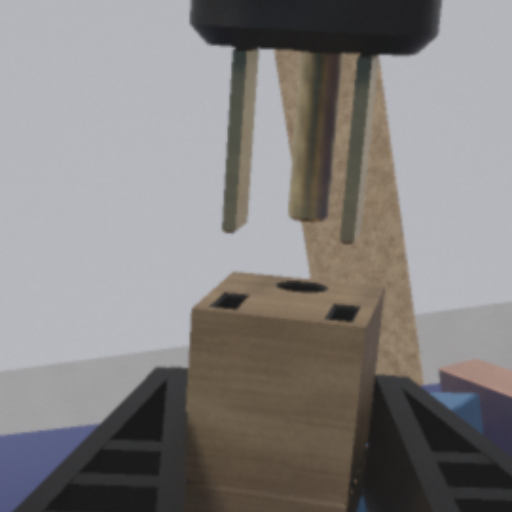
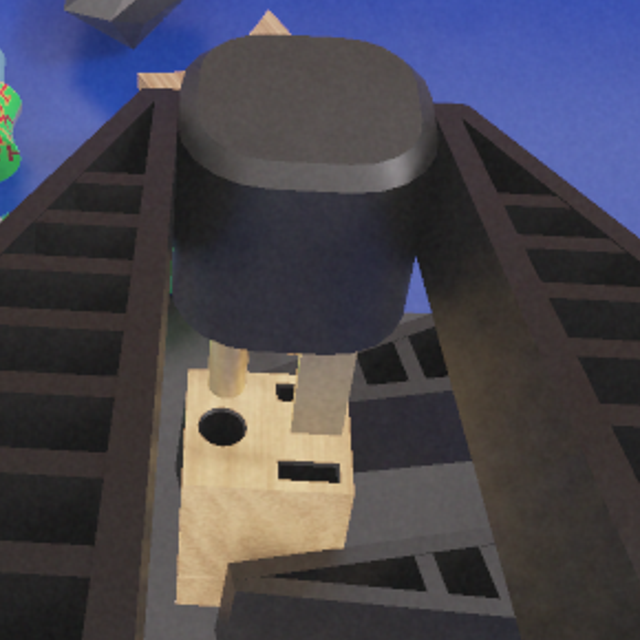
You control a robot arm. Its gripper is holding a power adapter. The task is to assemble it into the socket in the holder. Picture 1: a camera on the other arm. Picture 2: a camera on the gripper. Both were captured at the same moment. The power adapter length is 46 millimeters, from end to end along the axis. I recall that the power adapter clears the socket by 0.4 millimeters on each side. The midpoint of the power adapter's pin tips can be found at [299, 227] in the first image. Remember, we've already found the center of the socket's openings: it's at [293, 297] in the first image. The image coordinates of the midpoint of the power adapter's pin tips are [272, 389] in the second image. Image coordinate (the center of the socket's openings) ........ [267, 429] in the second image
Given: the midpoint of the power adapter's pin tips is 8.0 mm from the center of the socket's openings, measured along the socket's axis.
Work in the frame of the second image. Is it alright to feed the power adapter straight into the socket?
Yes. It's lined up and straight, so slide it straight in.
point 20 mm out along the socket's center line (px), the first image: [308, 116]
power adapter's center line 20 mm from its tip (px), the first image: [315, 38]
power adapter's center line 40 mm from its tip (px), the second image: [303, 143]
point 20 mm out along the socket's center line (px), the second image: [280, 323]
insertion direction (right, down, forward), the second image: [-0.03, 0.74, 0.67]
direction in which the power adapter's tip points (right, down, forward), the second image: [-0.03, 0.74, 0.67]
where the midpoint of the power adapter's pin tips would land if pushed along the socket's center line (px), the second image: [267, 429]
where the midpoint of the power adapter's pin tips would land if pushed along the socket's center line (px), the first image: [293, 297]
